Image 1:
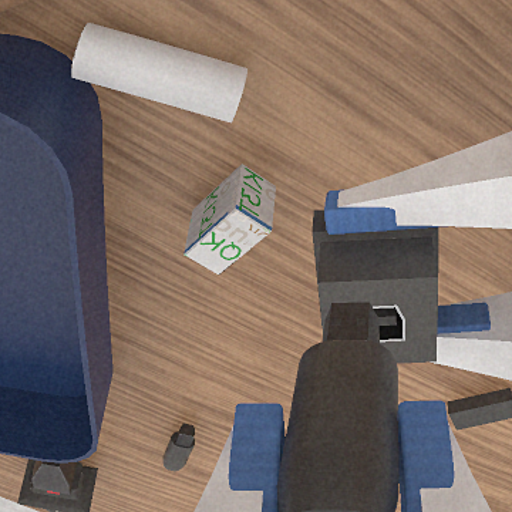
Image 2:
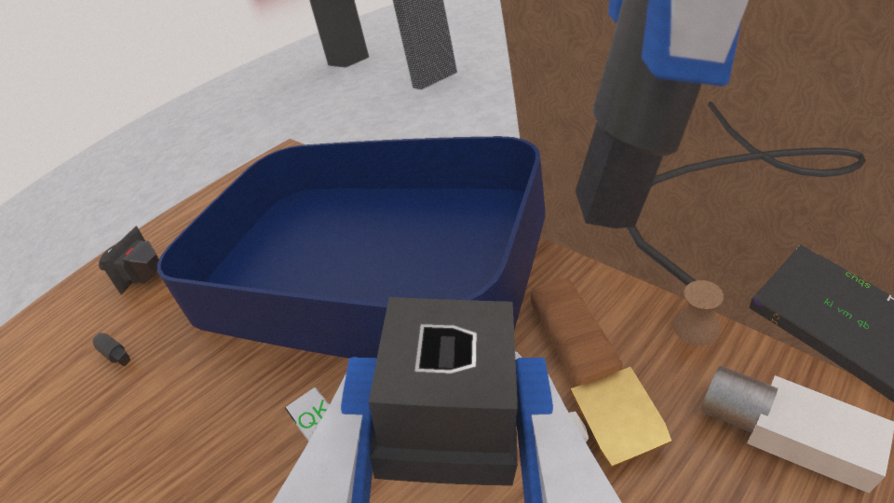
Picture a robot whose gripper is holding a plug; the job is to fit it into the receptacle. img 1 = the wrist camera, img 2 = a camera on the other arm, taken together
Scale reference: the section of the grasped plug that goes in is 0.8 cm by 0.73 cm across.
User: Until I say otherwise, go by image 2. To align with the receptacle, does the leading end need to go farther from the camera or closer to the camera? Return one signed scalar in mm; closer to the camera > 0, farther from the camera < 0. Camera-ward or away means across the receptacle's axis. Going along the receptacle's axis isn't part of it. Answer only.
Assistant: +6.9
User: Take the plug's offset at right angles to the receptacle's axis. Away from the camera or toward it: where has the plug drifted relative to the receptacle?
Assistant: Away from it
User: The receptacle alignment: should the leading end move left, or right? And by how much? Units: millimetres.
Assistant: 20.2 mm left
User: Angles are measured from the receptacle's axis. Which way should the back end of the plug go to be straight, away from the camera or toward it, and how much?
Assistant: Toward the camera, 3 degrees.
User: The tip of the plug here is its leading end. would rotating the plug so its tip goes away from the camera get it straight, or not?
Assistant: yes
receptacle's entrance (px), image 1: [379, 324]
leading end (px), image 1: [352, 322]
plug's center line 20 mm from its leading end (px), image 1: [345, 404]
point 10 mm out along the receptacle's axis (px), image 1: [381, 360]
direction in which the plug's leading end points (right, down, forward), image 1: [0.07, -0.42, 0.90]
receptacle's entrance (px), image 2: [446, 348]
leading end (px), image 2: [604, 212]
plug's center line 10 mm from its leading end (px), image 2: [628, 145]
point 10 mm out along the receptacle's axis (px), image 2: [446, 302]
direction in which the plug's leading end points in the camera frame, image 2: [-0.15, 0.79, 0.60]
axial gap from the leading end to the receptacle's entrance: 23.6 mm
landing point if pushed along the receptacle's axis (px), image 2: [576, 332]
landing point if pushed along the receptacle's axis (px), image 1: [352, 234]
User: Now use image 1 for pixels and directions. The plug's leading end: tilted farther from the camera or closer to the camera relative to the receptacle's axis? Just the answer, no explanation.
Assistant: farther
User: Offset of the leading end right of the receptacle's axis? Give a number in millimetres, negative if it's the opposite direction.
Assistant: -4.6
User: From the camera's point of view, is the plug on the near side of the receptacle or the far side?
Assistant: The near side.
